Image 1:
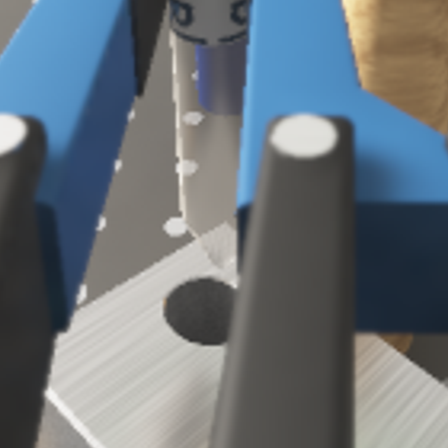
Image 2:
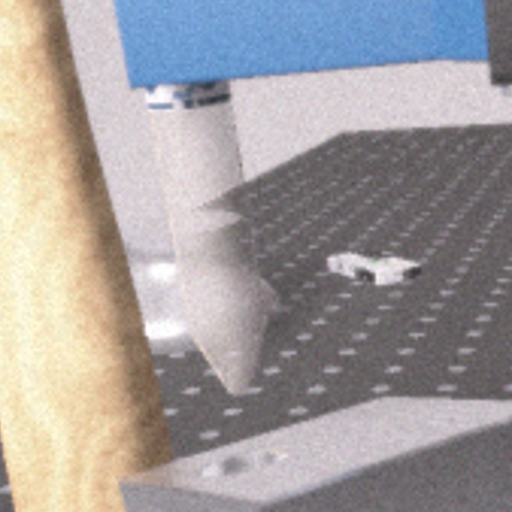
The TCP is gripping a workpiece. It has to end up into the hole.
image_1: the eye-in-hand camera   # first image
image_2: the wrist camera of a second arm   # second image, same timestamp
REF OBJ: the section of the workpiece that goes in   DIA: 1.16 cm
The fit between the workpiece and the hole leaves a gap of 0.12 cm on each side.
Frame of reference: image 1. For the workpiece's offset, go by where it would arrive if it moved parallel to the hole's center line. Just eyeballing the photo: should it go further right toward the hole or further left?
It should go further left.
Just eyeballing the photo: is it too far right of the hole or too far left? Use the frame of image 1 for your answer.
It's too far right.
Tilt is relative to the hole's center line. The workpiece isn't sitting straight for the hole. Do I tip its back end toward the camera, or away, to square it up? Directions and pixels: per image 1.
Away
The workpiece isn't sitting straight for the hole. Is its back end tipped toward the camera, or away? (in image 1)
Toward
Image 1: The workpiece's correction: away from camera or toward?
Away from the camera.
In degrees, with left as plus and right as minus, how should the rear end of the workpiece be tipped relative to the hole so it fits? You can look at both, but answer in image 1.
-9°
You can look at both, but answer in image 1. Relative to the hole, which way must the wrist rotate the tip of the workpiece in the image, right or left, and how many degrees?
Left, 9 degrees
